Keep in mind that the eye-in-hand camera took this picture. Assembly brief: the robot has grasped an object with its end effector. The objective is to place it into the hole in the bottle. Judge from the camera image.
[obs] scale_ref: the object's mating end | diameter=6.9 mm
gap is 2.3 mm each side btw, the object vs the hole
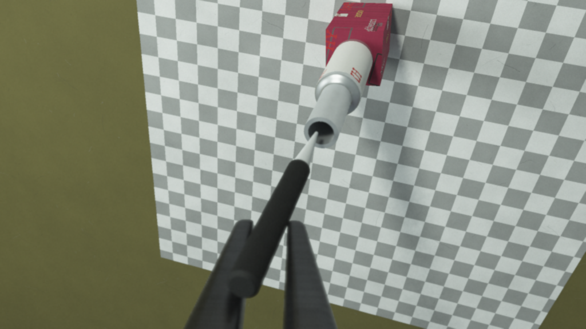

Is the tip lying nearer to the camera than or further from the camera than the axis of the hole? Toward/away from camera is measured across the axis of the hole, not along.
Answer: Further

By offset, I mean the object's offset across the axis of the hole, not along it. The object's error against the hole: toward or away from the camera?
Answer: Away

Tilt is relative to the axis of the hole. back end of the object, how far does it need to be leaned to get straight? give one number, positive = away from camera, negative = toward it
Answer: +7°

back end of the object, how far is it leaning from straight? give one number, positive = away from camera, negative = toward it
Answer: -7°

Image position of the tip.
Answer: [316, 133]

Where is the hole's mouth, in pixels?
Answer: [321, 133]

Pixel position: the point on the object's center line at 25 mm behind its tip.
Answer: [304, 157]

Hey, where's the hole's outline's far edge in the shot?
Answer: [316, 143]

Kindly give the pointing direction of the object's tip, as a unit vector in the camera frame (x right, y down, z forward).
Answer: [0.22, -0.42, 0.88]

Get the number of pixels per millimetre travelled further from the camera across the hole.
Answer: 2.0

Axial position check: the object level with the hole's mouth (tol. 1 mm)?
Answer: Yes

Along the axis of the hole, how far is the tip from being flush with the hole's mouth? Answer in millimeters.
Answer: 0.2 mm

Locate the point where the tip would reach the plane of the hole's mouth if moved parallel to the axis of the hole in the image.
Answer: [316, 132]

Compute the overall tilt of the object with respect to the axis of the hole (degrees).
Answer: 7
